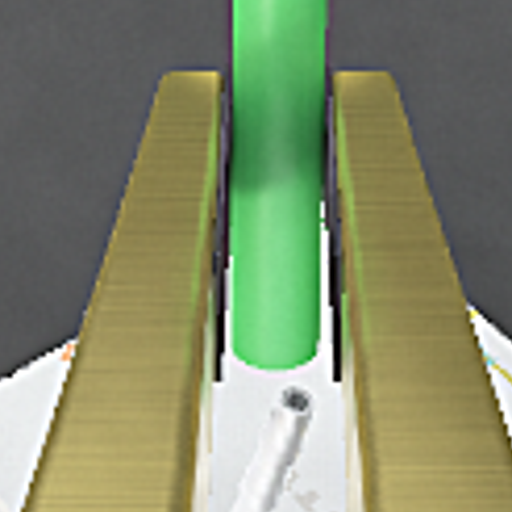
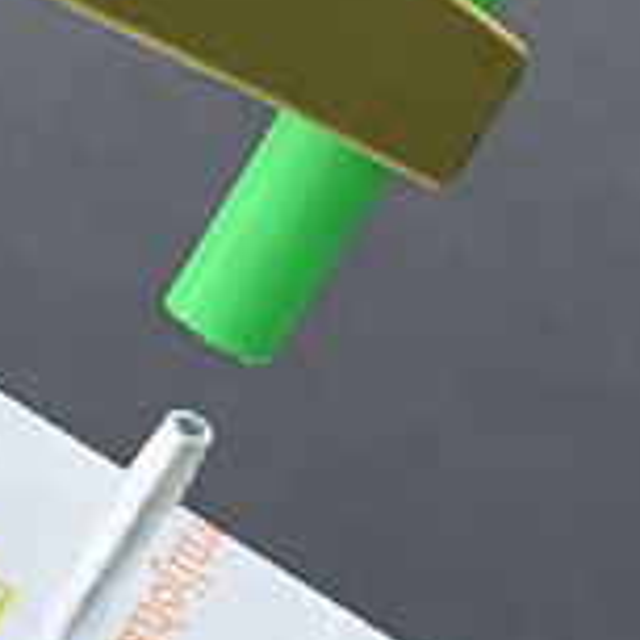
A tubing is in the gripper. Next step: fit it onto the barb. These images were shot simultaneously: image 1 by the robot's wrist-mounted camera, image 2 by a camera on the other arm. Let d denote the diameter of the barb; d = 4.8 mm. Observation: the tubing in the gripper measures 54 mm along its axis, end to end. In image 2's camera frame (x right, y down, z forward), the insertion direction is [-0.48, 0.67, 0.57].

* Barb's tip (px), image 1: (297, 401)
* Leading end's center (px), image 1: (275, 347)
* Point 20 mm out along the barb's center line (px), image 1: (354, 260)
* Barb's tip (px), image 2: (190, 426)
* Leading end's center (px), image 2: (214, 335)
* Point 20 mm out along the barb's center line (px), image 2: (319, 218)
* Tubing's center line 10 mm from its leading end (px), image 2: (286, 220)
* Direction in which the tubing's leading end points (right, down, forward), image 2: [-0.54, 0.81, 0.24]
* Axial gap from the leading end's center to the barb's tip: 5.7 mm
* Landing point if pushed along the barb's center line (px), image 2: (180, 391)
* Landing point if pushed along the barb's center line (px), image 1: (260, 386)
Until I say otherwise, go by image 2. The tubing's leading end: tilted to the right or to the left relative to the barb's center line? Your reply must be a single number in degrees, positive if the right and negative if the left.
-0.7
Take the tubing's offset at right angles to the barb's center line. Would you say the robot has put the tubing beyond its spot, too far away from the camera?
Yes
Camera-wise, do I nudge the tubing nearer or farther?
nearer
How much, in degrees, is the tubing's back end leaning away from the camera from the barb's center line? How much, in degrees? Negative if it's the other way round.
20.5
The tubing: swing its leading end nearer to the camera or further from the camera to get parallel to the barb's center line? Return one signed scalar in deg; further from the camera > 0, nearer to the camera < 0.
20.5
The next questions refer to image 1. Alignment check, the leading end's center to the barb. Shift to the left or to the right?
Right
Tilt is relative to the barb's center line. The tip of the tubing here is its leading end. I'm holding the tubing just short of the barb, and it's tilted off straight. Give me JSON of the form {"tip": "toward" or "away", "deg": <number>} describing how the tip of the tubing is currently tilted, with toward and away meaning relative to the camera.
{"tip": "toward", "deg": 10.0}
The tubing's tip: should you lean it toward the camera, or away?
away
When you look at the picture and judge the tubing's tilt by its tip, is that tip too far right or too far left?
The tip is too far right.
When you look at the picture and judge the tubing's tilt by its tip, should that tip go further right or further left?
The tip should go further left.
